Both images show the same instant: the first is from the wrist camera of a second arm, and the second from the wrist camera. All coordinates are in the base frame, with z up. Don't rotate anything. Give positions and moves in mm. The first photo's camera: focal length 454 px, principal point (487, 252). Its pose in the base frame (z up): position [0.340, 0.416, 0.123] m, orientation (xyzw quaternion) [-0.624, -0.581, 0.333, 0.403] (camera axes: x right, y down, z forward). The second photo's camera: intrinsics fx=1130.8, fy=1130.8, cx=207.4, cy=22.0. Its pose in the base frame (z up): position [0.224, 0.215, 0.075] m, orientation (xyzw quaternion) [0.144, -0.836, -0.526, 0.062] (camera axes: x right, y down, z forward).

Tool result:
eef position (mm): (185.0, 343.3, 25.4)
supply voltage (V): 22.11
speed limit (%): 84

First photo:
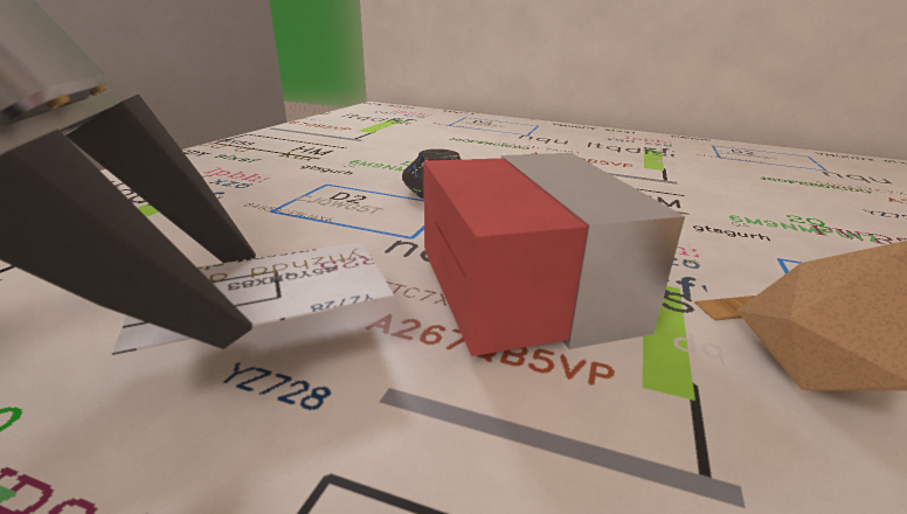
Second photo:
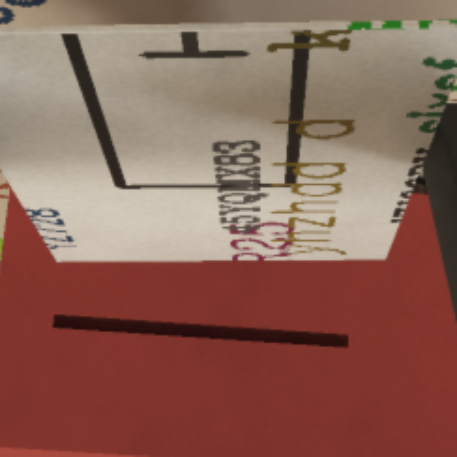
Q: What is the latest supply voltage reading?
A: 22.11 V
